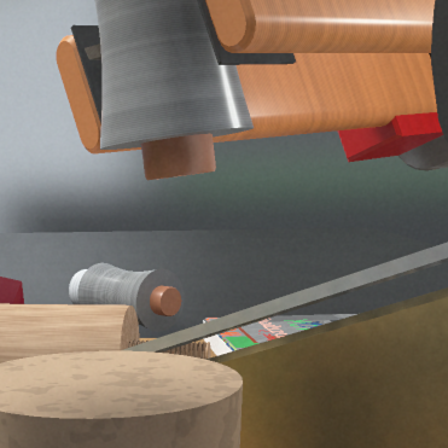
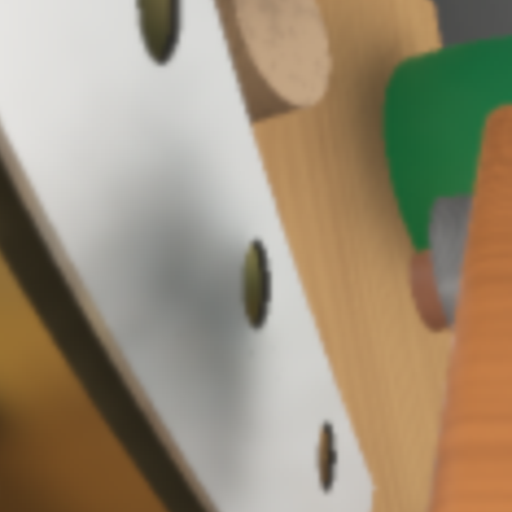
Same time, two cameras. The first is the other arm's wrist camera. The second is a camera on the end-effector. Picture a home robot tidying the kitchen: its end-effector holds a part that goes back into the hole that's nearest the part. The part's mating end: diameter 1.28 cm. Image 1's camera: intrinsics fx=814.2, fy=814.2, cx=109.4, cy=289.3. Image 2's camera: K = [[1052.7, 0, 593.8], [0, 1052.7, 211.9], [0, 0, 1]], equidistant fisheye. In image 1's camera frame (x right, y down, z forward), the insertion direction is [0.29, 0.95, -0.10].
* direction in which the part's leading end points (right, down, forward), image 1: [0.13, 0.98, 0.12]
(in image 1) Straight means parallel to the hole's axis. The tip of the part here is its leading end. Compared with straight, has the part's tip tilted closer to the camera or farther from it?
Farther from the camera.
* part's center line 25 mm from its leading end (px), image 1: [163, 33]
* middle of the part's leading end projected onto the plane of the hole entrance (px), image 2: [259, 294]
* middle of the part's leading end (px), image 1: [180, 175]
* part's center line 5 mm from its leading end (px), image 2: [454, 285]
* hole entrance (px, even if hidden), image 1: [234, 315]
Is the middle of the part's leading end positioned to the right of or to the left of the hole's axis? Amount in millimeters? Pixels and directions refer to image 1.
left, 1.4 mm
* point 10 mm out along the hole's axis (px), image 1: [216, 261]
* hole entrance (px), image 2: [257, 284]
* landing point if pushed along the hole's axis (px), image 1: [226, 318]
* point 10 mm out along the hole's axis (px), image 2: [317, 284]
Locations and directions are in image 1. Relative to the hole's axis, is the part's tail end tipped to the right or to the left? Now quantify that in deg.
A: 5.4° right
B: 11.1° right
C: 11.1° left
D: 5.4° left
B
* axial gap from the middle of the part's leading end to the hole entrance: 26.8 mm
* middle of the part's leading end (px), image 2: [424, 293]
